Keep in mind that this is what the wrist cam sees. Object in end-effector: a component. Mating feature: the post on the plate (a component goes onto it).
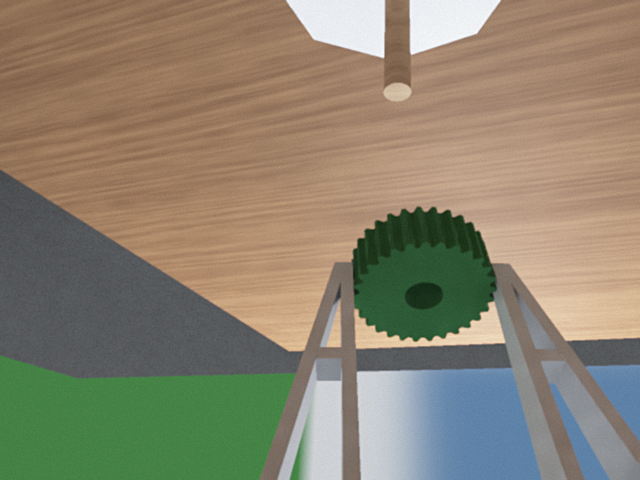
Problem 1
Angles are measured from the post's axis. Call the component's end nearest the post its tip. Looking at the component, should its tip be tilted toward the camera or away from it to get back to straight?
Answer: toward
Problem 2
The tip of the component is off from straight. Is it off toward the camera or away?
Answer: away
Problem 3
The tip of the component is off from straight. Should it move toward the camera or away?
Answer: toward
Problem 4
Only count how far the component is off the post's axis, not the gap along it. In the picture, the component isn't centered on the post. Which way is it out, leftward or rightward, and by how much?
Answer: Rightward, 4.5 mm
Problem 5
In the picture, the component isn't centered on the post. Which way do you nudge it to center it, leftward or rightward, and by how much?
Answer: Leftward, 4.5 mm
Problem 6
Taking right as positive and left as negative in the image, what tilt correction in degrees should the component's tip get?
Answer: 5.2°
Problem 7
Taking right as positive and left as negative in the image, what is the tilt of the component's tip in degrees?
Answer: -5.2°
